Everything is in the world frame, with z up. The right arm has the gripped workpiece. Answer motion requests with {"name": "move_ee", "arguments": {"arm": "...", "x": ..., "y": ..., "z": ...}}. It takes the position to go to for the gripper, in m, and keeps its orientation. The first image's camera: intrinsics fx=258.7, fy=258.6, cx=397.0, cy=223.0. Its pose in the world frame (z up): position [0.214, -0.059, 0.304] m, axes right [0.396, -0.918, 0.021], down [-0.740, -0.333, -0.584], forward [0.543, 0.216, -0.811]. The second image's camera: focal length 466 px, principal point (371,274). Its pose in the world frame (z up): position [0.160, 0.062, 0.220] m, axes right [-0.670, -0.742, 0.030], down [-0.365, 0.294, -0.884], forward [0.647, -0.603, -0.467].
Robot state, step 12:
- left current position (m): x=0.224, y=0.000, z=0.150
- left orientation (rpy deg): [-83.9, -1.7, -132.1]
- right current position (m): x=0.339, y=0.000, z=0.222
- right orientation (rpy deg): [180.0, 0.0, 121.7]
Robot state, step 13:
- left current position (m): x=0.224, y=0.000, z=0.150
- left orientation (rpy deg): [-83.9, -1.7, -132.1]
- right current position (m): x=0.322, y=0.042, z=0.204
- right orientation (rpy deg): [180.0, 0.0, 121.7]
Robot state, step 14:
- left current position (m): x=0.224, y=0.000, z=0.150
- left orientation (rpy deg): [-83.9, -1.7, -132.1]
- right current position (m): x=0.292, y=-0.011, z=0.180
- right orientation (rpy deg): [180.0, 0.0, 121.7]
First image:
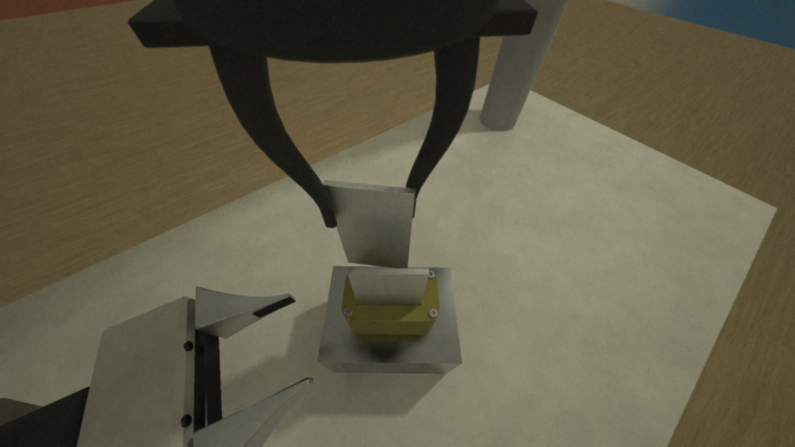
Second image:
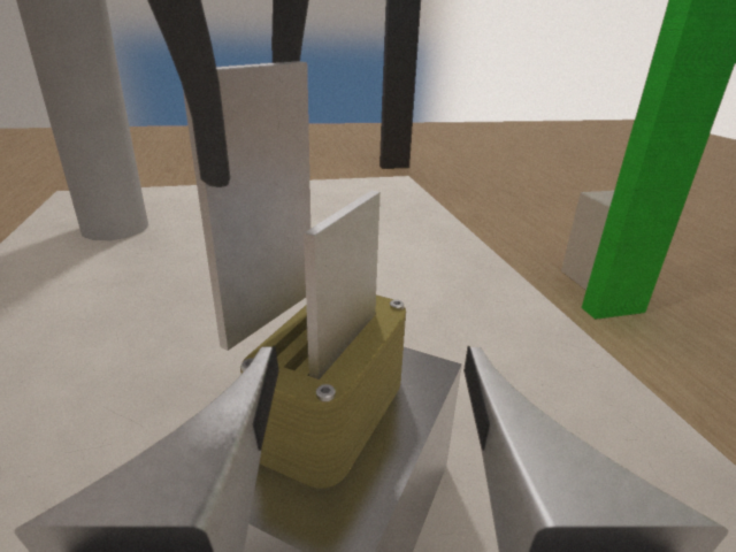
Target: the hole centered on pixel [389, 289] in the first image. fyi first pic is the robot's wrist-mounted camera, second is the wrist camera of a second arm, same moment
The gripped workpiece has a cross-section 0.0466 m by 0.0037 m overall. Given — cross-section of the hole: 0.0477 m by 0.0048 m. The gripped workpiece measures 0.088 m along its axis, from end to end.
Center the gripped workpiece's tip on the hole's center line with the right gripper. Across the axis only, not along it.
{"name": "move_ee", "arguments": {"arm": "right", "x": 0.280, "y": -0.026, "z": 0.180}}
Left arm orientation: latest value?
[-83.9, -1.7, -132.1]
